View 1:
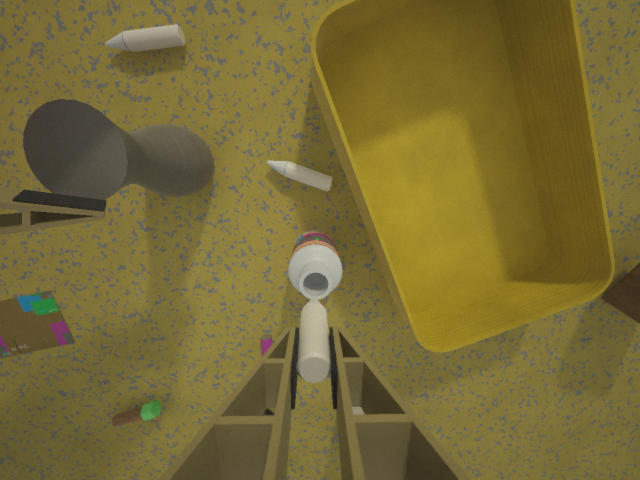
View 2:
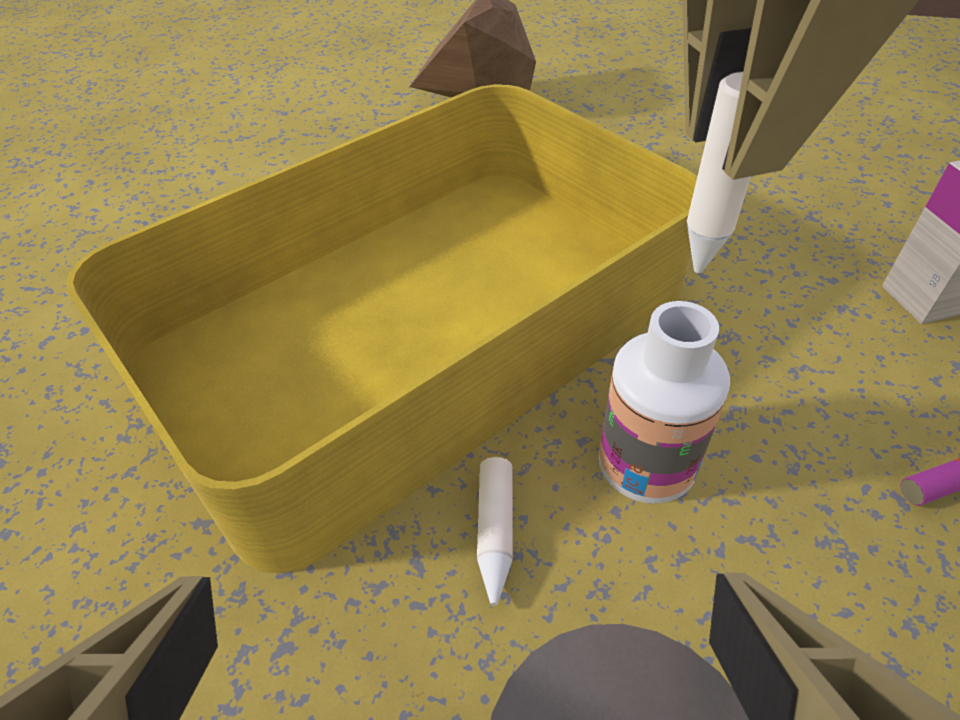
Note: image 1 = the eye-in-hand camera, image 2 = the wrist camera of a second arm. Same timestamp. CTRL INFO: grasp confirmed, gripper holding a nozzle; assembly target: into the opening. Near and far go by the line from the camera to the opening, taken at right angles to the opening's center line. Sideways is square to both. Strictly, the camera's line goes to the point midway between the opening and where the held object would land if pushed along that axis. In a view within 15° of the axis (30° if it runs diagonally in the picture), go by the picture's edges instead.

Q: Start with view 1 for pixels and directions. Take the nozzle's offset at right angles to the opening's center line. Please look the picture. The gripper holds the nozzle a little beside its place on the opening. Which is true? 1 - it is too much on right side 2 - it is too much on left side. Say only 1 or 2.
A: 2

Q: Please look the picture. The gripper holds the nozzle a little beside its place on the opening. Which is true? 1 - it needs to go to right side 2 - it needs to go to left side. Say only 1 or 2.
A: 1

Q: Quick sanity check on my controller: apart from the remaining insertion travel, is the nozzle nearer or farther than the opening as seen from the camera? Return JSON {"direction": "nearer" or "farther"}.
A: {"direction": "nearer"}
